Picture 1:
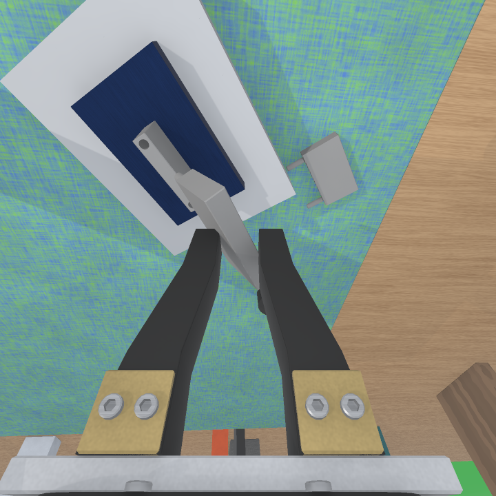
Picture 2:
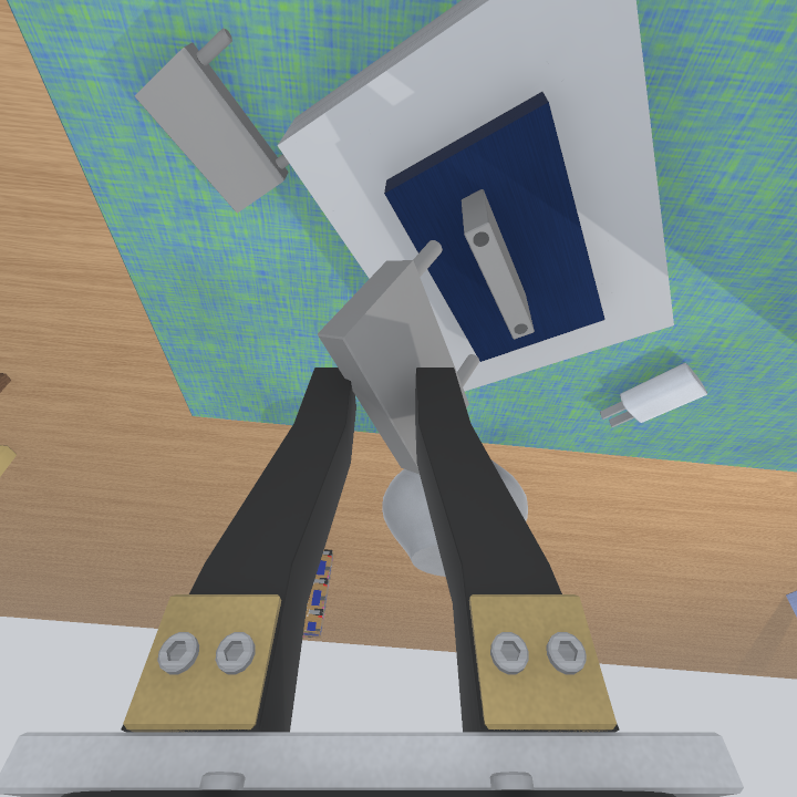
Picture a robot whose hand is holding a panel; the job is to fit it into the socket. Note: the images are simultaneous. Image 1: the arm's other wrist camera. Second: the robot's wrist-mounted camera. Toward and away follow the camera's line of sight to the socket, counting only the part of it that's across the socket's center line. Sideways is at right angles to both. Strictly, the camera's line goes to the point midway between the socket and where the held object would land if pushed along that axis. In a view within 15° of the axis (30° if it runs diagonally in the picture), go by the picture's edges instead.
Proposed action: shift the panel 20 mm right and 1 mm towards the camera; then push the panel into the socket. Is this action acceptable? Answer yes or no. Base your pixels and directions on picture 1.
No. That move goes the wrong way. Tilt the panel's tail end 24° left and 19° away from the camera, pivoting on its leading end. Twist it 7° counterclockwise, as seen from its tail end. Shift the panel 20 mm left and 1 mm towards the camera. Then guide it straight in.
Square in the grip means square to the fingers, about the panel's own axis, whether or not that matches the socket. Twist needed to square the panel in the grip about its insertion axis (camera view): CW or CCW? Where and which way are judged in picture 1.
CW
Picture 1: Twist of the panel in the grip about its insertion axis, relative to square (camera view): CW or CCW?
CCW
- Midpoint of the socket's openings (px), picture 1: (170, 176)
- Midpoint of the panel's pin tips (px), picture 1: (199, 210)
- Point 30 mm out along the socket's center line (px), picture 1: (159, 202)
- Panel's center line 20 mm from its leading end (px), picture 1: (216, 224)
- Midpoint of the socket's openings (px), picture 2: (502, 288)
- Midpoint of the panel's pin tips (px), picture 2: (457, 307)
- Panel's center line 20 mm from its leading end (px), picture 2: (425, 350)
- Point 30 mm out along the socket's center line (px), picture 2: (512, 342)
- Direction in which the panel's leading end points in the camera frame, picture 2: [0.53, -0.72, 0.46]
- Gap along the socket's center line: 24 mm
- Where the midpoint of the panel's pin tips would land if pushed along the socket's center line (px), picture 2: (454, 265)
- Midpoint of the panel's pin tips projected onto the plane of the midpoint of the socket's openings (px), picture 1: (203, 189)
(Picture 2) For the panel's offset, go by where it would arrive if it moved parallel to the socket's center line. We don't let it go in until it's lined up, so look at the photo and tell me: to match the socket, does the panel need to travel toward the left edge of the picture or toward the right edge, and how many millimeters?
Toward the right edge, 16 mm
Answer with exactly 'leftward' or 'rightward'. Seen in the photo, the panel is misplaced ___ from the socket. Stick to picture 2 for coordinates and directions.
leftward
